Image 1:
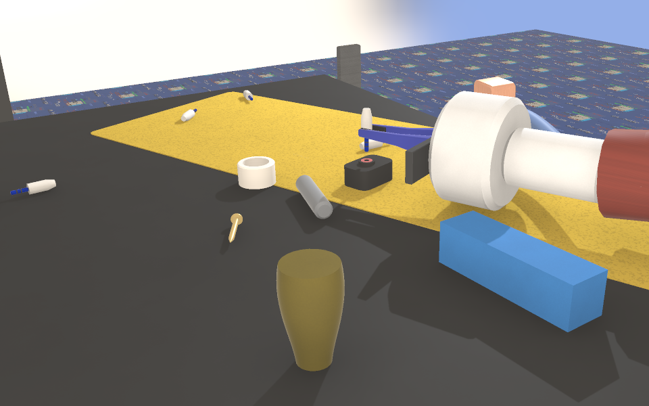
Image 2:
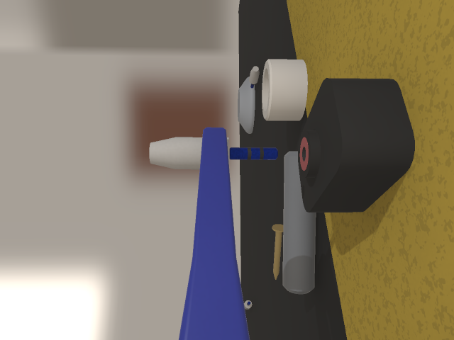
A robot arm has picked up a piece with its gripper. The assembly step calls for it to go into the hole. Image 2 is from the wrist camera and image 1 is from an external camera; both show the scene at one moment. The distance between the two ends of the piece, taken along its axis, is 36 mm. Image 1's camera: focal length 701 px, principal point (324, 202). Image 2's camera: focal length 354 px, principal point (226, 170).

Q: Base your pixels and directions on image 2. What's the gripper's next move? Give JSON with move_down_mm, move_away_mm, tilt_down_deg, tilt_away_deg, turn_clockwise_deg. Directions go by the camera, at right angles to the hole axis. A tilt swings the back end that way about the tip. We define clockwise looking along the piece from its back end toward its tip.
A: {"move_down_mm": 0.0, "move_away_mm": 0.0, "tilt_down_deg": 0, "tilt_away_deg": 1, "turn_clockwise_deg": 0}

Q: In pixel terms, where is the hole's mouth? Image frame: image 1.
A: (366, 160)

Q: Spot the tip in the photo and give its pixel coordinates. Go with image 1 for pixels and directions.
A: (366, 151)

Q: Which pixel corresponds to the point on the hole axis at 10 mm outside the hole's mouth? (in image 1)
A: (366, 148)

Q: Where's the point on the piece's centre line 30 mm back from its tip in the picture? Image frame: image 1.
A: (366, 115)

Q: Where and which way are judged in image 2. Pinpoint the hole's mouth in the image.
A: (304, 154)

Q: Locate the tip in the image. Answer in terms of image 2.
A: (277, 153)

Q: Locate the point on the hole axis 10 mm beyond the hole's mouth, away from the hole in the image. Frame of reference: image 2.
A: (269, 153)

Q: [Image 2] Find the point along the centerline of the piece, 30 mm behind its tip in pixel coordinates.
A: (171, 153)

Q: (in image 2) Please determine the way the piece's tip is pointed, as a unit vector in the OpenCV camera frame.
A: [1.00, 0.00, 0.05]

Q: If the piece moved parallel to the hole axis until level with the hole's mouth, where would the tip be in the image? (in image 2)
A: (304, 153)

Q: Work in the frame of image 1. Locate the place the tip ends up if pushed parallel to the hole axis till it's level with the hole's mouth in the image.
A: (366, 160)
